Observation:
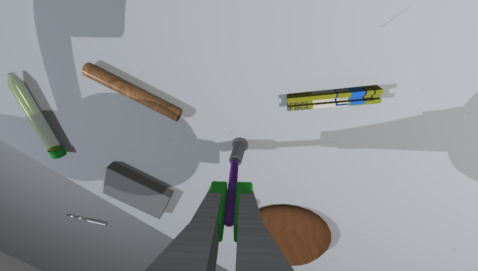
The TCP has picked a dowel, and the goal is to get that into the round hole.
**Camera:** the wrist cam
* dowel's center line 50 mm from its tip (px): [229, 213]
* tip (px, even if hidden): [234, 162]
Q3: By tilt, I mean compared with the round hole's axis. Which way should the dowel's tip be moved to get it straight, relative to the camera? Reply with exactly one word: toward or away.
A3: toward
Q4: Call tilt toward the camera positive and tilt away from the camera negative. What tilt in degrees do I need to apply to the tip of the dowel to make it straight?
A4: +8°
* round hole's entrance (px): [235, 160]
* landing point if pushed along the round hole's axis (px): [235, 160]
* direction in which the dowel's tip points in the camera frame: [0.03, -0.42, 0.91]
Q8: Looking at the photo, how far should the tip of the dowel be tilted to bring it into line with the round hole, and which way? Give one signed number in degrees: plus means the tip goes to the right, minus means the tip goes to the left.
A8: 6°
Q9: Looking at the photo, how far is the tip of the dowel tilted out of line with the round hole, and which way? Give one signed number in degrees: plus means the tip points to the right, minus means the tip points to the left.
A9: -6°
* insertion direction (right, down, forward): [0.17, -0.52, 0.84]
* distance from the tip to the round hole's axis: 0 mm
